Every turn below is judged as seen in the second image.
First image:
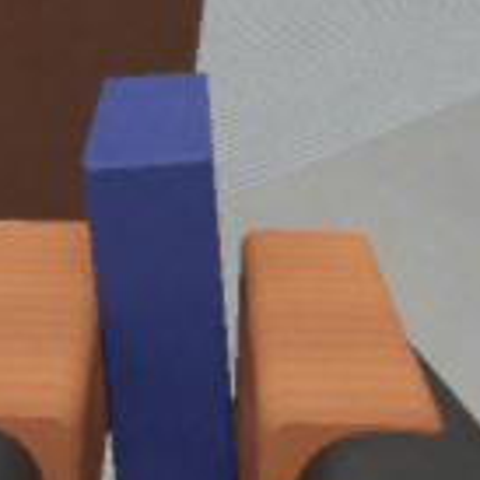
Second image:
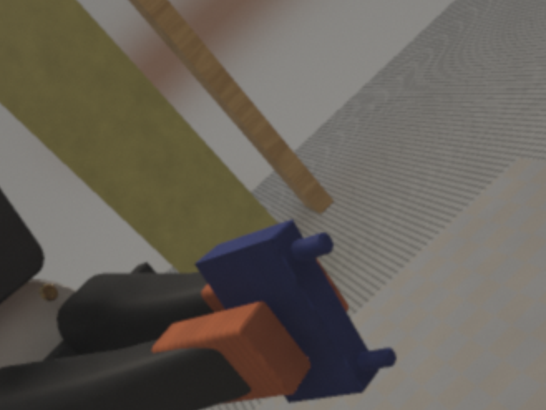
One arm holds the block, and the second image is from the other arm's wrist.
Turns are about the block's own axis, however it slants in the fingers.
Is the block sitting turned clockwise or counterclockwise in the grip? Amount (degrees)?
6.2 deg clockwise
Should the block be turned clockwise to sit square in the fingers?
no
